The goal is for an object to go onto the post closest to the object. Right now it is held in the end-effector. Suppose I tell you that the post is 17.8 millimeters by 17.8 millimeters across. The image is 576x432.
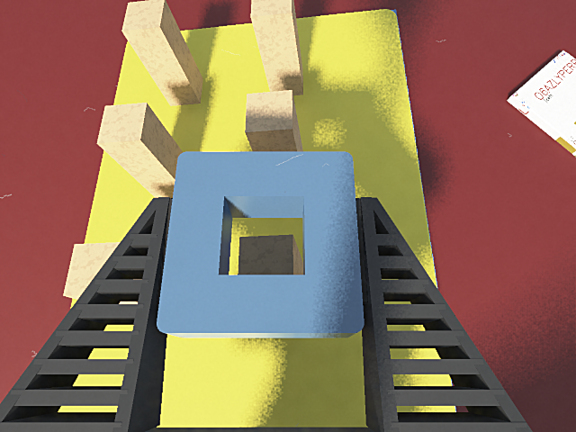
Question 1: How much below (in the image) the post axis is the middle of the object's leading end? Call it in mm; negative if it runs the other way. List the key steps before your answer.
Leading end at [266, 251], post at [265, 262]
Gap along the axis ≈ 14.3 mm
Pushed straight on, it lands at [274, 264]
Its miss has a component of 2.6 px toward the bottom of the picture
Scale that way ≈ 3.06 px/mm
Offset = 2.6 / 3.06 = 0.8 mm
=> 0.8

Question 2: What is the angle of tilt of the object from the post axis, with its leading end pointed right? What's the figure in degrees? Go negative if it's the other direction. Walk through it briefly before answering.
Leading end at [266, 251]
10 mm back along its center line: [264, 240]
If it were straight, that would be at [259, 240]
The difference has a component of 4.6 px right
At about 3.78 px/mm, that's 4.6 / 3.78 = 1.2 mm
Its rear end leans asin(1.2 / 10) = 7° that way, so its leading end points left
=> -7
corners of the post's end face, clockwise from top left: [239, 236], [293, 234], [293, 289], [236, 290]
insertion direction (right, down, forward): [0.12, 0.38, 0.92]
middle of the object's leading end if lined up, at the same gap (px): [256, 248]
